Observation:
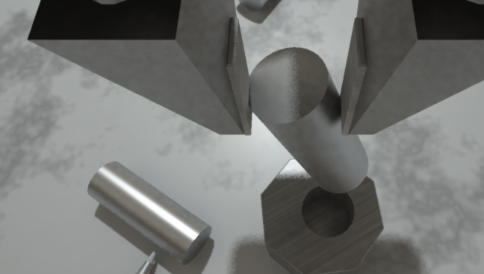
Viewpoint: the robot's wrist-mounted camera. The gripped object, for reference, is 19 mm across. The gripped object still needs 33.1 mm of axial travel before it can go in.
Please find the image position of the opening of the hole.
(328, 210)
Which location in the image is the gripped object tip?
(339, 164)
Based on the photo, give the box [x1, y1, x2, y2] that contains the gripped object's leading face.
[311, 138, 368, 193]
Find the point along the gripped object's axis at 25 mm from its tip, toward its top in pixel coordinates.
(320, 135)
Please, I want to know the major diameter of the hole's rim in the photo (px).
54
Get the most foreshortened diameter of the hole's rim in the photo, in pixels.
51
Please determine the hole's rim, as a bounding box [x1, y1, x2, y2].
[301, 184, 354, 237]
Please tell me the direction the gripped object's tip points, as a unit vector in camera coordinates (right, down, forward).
[0.30, 0.43, 0.85]
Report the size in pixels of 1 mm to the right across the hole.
2.6
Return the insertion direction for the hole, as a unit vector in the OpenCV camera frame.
[0.00, 0.44, 0.90]
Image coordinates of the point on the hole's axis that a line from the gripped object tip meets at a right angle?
(334, 185)
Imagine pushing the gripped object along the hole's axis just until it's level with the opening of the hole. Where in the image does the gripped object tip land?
(331, 192)
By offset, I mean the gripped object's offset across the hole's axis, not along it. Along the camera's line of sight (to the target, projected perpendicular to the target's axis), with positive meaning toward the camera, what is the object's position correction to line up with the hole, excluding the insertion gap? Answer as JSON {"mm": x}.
{"mm": 7.2}
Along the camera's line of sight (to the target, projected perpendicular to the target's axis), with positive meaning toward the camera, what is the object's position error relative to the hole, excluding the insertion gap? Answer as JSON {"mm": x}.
{"mm": -7.2}
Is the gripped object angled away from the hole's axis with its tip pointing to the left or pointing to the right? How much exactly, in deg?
17 degrees right
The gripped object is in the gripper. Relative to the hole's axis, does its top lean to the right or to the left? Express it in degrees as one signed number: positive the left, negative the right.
17
